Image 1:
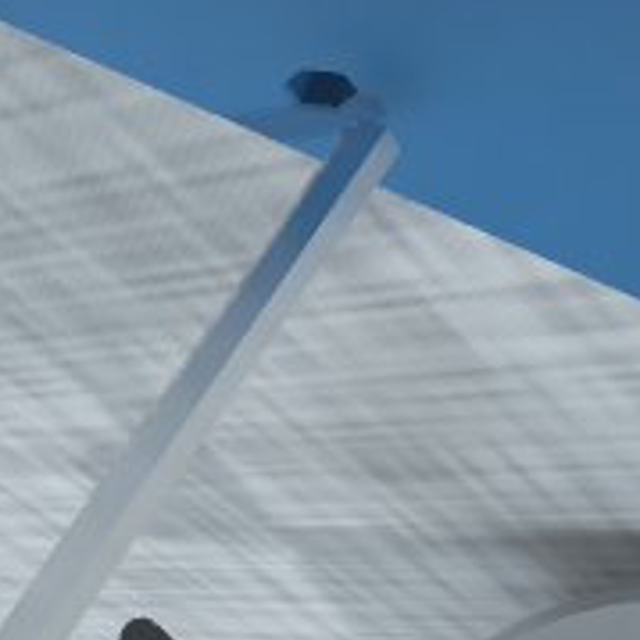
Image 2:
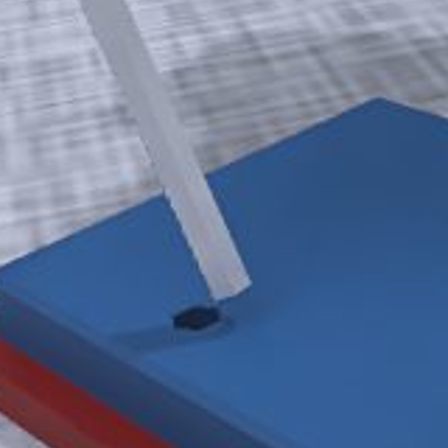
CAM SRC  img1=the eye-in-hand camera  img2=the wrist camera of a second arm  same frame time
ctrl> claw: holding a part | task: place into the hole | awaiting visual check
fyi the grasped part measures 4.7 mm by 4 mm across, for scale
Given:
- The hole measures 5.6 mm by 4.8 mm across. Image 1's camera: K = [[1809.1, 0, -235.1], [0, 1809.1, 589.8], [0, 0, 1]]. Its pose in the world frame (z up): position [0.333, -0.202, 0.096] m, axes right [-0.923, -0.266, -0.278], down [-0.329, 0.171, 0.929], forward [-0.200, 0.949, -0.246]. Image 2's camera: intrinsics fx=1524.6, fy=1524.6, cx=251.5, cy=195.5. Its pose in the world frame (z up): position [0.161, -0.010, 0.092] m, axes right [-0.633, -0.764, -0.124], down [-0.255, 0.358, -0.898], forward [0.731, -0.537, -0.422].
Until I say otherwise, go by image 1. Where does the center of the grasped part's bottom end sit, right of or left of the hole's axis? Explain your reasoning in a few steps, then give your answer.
Tip at (374, 137), hole at (320, 91)
Gap along the axis ≈ 3.3 mm
Pushed straight in, it lands at (382, 100)
Its miss has a component of 62.6 px right
Scale that way ≈ 13.44 px/mm
Offset = 62.6 / 13.44 = 4.7 mm
Answer: Right

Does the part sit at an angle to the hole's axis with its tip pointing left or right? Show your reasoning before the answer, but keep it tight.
Tip at (374, 137)
30 mm back along its center line: (164, 442)
If it were straight, that would be at (293, 497)
The difference has a component of 137.3 px left
At about 14.16 px/mm, that's 137.3 / 14.16 = 9.7 mm
Its back end leans asin(9.7 / 30) = 19° that way, so its tip points right
Answer: Right
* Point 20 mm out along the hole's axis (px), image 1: (266, 322)
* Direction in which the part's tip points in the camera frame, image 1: [0.58, -0.79, 0.20]
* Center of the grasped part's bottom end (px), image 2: (232, 292)
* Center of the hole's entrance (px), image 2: (195, 315)
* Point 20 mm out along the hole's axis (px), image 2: (167, 140)
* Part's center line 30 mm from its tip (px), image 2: (111, 22)
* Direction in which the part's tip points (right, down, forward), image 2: [0.39, 0.89, 0.22]
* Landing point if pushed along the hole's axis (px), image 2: (236, 319)

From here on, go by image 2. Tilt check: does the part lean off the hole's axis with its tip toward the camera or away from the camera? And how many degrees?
Toward, 12°
